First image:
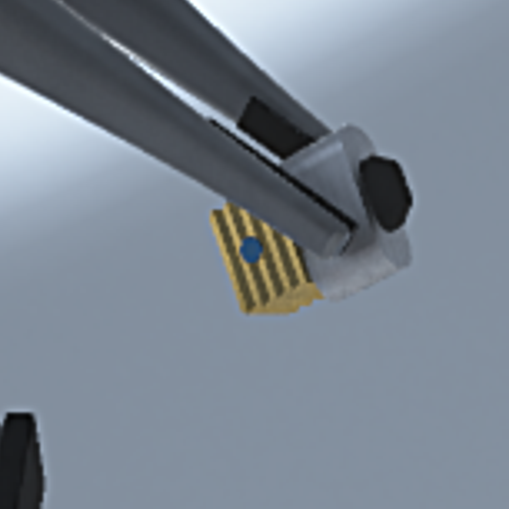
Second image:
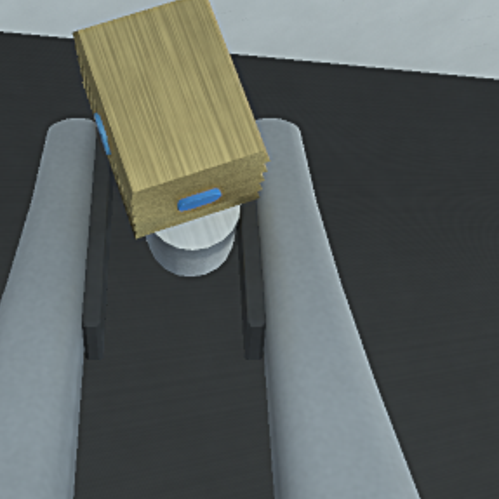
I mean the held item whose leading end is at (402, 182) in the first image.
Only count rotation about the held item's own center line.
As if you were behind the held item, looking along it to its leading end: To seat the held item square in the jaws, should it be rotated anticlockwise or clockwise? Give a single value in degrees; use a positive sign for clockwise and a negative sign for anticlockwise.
+19
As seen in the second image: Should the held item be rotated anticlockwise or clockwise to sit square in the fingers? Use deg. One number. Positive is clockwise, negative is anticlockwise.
+19
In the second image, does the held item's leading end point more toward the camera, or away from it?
away
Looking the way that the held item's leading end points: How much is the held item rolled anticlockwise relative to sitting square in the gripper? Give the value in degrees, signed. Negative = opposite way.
+19
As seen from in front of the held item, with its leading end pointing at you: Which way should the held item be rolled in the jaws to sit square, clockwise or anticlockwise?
anticlockwise
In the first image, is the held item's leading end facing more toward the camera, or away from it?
toward
